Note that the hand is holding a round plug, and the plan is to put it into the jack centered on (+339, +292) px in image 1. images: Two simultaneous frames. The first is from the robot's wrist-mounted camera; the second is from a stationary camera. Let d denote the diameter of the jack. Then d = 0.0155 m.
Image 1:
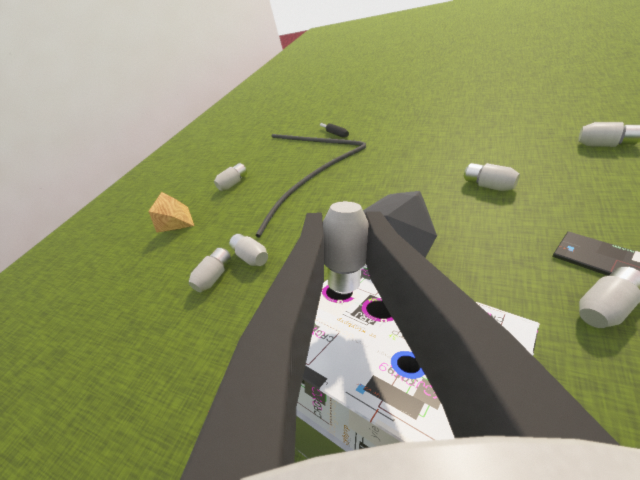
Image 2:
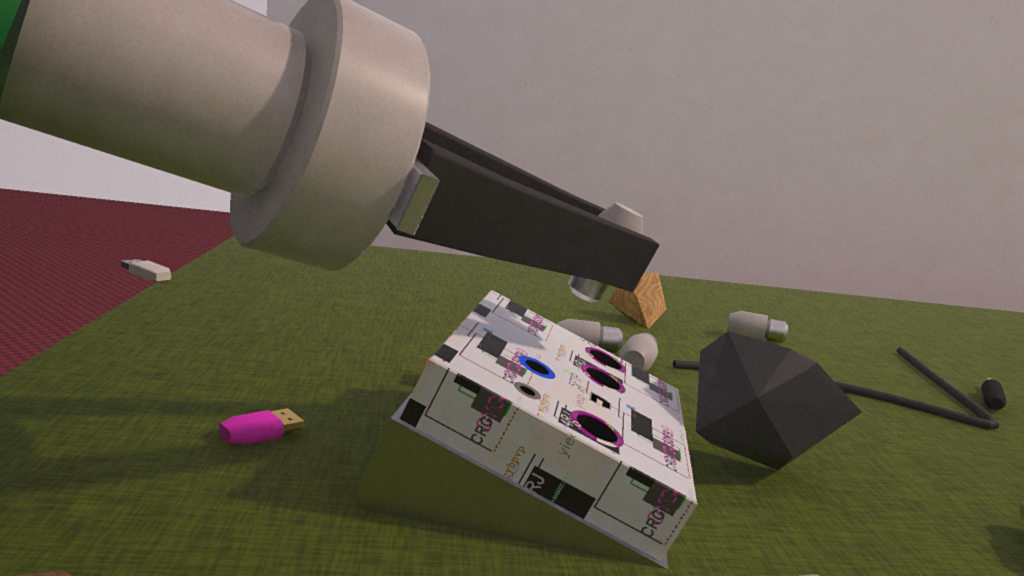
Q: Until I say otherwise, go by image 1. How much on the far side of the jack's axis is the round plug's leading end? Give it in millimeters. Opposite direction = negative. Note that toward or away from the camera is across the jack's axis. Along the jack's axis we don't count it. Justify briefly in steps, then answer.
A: Image 1: tip at (343, 286), jack at (339, 292)
Image 2: tip at (582, 295), jack at (605, 359)
Let g be the gap along the axis, d the offset away from image 1's camera, and s the offset to the right in image 1
s ≈ 2.1 mm
In image 1 it looks 2.6 mm out along the axis: 0.81 g + 0.59 d = 2.6
In image 2 it looks -20.7 mm across the axis (right is positive): 0.78 d + 0.62 s = -20.7
Solving: g = 23.8 mm, d = -28.2 mm
Final answer: -28.2
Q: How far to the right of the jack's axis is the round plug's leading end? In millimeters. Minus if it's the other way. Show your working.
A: Tip at (343, 286), jack at (339, 292)
Gap along the axis ≈ 23.7 mm
Pushed straight in, it lands at (342, 326)
Its miss has a component of 3.9 px right
Scale that way ≈ 1.88 px/mm
Offset = 3.9 / 1.88 = 2.1 mm
Final answer: 2.1
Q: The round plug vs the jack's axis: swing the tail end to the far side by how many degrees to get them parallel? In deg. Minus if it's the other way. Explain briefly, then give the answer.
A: Tip at (343, 286)
30 mm back along its center line: (345, 227)
If it were straight, that would be at (345, 227)
The difference has a component of 0.0 px to the far side
At about 0.99 px/mm, that's 0.0 / 0.99 = 0.0 mm
Its tail end leans asin(0.0 / 30) = 0° that way
Final answer: 0
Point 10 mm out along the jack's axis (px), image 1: (339, 277)
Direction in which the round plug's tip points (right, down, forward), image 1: [0.02, 0.89, 0.46]
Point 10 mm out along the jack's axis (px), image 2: (616, 339)
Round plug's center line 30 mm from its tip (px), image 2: (617, 230)
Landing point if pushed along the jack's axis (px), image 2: (555, 345)
